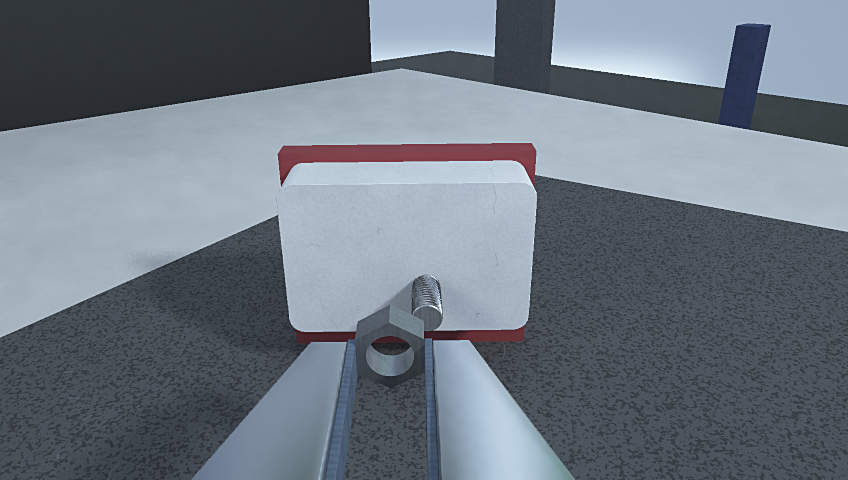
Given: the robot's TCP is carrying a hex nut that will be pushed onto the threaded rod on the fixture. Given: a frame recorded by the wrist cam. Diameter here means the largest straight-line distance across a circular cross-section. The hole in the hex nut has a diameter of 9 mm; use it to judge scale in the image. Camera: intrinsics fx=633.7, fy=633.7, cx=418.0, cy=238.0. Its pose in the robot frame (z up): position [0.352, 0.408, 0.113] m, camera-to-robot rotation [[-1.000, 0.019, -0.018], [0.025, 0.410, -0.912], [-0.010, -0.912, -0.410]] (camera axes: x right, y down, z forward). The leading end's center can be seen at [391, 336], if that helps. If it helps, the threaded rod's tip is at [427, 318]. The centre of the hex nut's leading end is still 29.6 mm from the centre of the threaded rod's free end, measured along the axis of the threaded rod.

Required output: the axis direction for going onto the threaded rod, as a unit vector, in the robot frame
[-0.02, -1.00, 0.00]
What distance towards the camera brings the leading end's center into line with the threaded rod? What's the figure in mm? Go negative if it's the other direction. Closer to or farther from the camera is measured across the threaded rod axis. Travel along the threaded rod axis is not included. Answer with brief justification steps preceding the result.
Leading end at [391, 336], threaded rod at [427, 318]
Gap along the axis ≈ 29.6 mm
Pushed straight on, it lands at [395, 268]
Its miss has a component of 50.2 px closer to the camera
Scale that way ≈ 3.59 px/mm
Offset = 50.2 / 3.59 = 14.0 mm
Answer: -14.0
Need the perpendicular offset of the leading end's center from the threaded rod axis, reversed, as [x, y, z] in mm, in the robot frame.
[-7.5, 0.2, -14.2]
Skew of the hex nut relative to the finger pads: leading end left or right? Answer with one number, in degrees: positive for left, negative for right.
0
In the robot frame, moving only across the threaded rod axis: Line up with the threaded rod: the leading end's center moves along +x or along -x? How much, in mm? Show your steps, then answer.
Move right ≈ 7.9 mm, along [-1.00, 0.02, -0.02]
Move farther from the camera ≈ 14.0 mm, along [0.02, 0.00, -1.00]
x: 7.9 × -1.0 + 14.0 × 0.02 = -7.6 mm
Answer: -x, 7.6 mm
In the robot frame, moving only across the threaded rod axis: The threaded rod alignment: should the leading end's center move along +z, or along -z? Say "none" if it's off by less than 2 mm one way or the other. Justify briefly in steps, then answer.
Move right ≈ 7.9 mm, along [-1.00, 0.02, -0.02]
Move farther from the camera ≈ 14.0 mm, along [0.02, 0.00, -1.00]
z: 7.9 × -0.02 + 14.0 × -1.0 = -14.2 mm
Answer: -z
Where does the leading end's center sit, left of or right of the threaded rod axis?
Left
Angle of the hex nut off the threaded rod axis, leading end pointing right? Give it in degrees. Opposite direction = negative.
0
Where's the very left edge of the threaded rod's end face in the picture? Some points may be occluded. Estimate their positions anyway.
[411, 318]
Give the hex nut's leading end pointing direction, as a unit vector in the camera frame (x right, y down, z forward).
[-0.01, -0.41, 0.91]
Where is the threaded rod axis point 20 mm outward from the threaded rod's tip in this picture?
[428, 366]
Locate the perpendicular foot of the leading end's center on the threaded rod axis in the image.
[429, 394]
